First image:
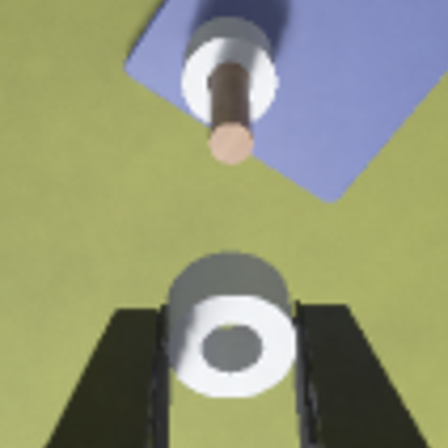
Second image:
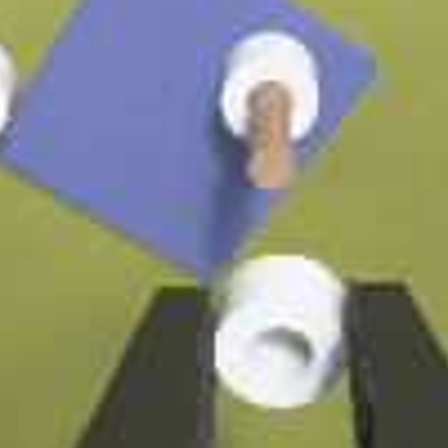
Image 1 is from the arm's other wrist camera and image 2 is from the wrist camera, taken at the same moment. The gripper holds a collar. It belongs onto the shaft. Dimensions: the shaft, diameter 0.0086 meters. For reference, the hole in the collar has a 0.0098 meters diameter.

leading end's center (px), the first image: (228, 303)
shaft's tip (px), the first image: (231, 144)
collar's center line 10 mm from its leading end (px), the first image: (231, 339)
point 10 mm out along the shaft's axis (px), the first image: (232, 167)
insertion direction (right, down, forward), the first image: [-0.01, -0.64, 0.77]
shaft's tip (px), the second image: (271, 169)
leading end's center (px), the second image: (282, 308)
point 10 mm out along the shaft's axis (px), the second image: (271, 196)
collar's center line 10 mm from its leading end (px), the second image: (281, 345)
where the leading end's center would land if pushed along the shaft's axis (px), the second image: (278, 154)
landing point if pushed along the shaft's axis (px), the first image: (224, 159)
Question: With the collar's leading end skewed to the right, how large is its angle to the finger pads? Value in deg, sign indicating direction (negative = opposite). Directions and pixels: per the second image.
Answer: 2
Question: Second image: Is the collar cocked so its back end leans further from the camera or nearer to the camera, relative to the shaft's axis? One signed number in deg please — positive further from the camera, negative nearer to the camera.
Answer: -1
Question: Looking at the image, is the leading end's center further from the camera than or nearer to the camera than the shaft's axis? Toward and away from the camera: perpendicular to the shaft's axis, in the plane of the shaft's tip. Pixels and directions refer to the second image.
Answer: nearer
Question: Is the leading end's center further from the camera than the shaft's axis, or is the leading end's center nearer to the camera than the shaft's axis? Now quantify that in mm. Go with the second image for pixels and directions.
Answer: 3 mm nearer
